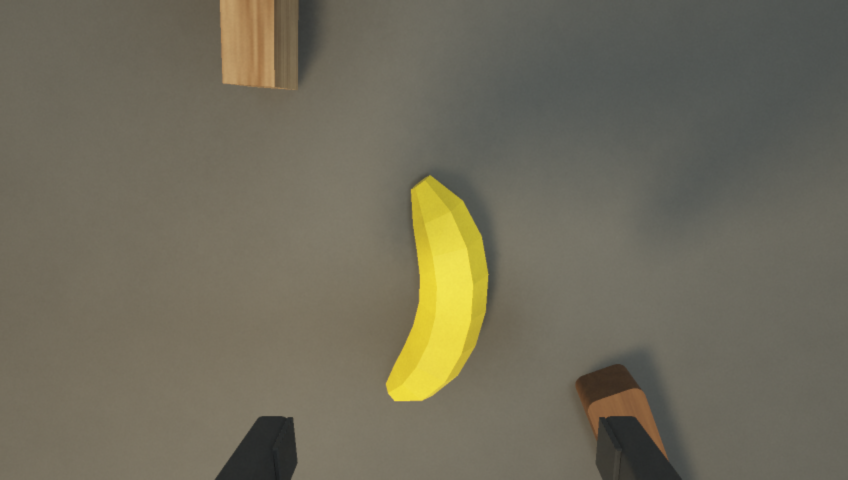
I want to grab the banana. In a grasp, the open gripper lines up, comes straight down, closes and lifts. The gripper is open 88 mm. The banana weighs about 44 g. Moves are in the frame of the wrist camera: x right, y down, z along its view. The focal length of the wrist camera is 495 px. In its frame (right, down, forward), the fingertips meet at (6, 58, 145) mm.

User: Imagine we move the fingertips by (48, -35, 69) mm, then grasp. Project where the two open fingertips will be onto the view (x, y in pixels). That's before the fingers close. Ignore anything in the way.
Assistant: (447, 295) and (653, 293)

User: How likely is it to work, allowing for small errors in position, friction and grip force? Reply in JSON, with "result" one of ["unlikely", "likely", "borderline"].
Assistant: {"result": "unlikely"}

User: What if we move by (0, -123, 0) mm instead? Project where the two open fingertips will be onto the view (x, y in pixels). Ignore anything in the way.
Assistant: (295, 24) and (596, 15)

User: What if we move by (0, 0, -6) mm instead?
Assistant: (290, 447) and (603, 448)

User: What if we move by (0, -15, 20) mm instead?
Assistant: (311, 372) and (575, 371)
